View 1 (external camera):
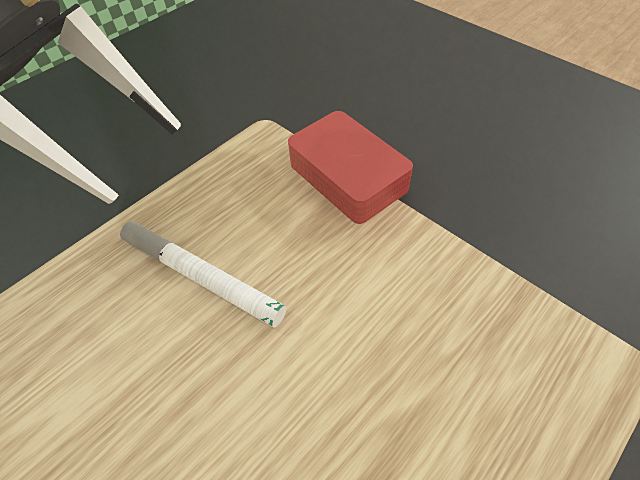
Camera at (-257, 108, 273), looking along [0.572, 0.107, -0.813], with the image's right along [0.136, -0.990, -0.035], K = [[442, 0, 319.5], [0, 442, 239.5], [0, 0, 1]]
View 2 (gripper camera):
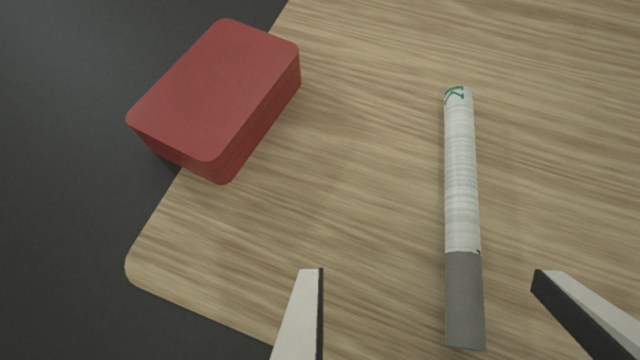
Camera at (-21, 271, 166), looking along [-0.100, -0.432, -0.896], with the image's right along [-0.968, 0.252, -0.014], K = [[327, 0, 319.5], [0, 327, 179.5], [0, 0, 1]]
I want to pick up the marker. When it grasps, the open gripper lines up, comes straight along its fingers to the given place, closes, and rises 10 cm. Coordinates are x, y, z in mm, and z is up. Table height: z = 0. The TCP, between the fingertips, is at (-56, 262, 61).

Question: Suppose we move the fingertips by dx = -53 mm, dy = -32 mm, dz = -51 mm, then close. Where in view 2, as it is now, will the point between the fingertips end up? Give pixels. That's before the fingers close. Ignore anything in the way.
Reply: (471, 206)

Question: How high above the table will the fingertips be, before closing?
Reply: 10 mm

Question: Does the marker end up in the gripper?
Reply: Yes
